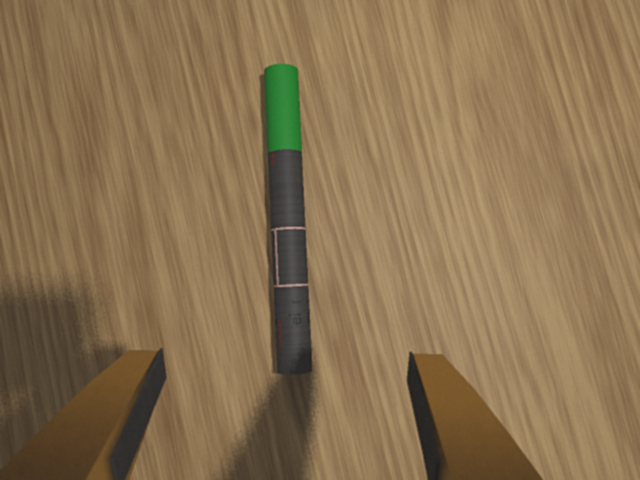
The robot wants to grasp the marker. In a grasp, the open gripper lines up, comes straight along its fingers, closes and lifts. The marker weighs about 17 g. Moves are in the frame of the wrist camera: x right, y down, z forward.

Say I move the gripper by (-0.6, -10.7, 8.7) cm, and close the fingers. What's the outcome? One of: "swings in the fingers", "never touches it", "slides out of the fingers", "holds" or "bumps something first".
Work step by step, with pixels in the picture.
Open fingertips: (210, 59) and (358, 61)
Their height above the table: 3.6 cm
Way in: clear.
Between the pads: nothing. They close 2.0 cm short of it.
Answer: never touches it
